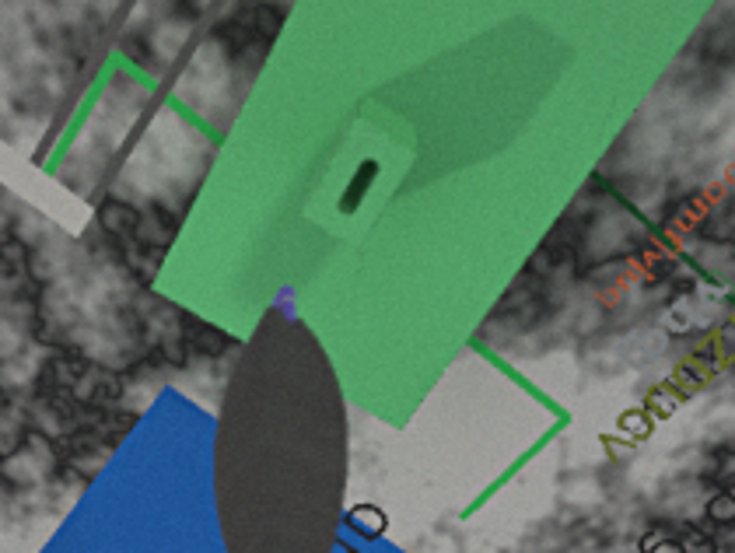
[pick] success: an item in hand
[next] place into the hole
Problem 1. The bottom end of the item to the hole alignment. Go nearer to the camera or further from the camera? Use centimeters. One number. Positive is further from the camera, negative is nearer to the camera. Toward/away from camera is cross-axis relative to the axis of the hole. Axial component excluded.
-0.81
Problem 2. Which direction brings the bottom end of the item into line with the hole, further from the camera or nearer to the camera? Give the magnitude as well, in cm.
Nearer, 0.81 cm
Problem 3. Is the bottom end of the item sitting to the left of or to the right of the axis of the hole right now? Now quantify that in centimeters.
Left, 0.68 cm
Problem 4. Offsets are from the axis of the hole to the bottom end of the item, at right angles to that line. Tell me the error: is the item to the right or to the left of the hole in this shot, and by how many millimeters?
To the left, 6.8 millimeters
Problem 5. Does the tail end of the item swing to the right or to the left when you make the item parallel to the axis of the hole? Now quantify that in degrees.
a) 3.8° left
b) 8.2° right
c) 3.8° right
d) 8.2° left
d
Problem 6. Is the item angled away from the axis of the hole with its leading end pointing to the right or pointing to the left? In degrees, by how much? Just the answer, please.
Left, 8.2°
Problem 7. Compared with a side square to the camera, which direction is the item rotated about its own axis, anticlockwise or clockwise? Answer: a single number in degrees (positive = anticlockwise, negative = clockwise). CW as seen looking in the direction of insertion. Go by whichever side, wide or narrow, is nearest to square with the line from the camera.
-28.9
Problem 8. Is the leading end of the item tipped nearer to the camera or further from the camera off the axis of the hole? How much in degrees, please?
Nearer, 8.8°
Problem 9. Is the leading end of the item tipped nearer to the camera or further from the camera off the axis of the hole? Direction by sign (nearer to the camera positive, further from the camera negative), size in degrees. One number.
+8.8
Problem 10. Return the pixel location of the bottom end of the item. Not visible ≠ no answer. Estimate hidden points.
(276, 305)
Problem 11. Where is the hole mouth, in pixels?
(358, 187)
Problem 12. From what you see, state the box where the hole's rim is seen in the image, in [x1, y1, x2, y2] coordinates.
[337, 158, 379, 214]
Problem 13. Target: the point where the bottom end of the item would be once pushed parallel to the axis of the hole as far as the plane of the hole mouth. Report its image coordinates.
(296, 236)
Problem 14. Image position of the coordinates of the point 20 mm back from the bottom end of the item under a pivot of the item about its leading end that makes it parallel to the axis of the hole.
(256, 378)
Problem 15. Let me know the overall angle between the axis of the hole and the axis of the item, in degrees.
12.0°
